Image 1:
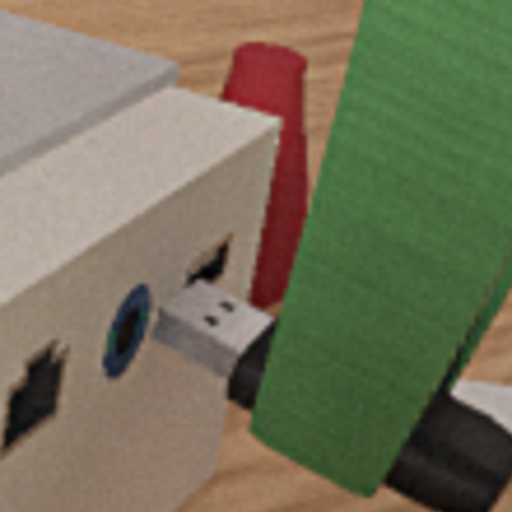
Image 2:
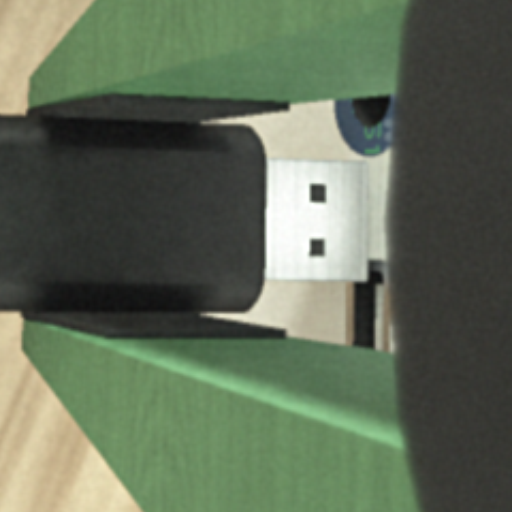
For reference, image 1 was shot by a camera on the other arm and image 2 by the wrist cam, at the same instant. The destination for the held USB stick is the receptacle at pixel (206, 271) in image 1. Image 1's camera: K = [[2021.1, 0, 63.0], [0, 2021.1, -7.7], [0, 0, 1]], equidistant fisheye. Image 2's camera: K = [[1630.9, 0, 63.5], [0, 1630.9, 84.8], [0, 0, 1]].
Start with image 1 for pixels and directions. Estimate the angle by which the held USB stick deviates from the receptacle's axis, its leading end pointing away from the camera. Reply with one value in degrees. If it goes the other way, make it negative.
-5
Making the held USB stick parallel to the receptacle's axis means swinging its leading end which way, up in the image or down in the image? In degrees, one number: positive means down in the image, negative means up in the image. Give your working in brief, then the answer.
Leading end at (174,306)
30 mm back along its center line: (383,420)
If it were straight, that would be at (396,382)
The difference has a component of 41.3 px down in the image
At about 8.23 px/mm, that's 41.3 / 8.23 = 5.0 mm
Its rear end leans asin(5.0 / 30) = 10° that way, so its leading end points up in the image
Final answer: 10
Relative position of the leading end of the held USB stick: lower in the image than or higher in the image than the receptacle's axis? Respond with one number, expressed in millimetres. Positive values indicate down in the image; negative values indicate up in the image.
5.7
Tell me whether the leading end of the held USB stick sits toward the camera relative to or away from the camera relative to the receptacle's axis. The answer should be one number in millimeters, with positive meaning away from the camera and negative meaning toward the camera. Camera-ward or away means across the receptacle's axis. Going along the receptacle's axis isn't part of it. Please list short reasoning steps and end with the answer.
Image 1: leading end at (174,306), receptacle at (206,271)
Image 2: leading end at (358,221), receptacle at (368,332)
Let g be the gap along the axis, d the offset away from image 1's camera, and s the offset downward in image 1
s ≈ 5.7 mm
In image 1 it looks -2.5 mm out along the axis: 0.95 g + 0.31 d = -2.5
In image 2 it looks -11.1 mm across the axis (down is positive): 0.87 d - 0.5 s = -11.1
Solving: g = 0.5 mm, d = -9.5 mm
Final answer: -9.5
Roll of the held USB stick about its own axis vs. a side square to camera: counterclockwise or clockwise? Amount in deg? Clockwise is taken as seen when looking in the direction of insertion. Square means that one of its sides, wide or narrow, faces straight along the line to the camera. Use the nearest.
counterclockwise, 29°
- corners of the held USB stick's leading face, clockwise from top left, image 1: (159,307), (199,277), (187,306), (148,337)
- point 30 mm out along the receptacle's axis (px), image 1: (422,342)
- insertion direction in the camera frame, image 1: [-0.87, -0.25, 0.41]
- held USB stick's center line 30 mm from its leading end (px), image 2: (75,214)
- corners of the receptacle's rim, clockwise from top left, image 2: (353,269), (384,271), (382,397), (352,391)
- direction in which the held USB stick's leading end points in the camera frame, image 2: [0.95, 0.05, 0.29]
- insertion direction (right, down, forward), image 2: [0.88, 0.06, 0.47]
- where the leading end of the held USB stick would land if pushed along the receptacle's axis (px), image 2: (363,221)
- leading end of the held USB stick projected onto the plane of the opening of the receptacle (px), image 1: (170,305)
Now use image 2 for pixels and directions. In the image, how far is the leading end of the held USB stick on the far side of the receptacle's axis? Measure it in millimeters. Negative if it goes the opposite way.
0.6
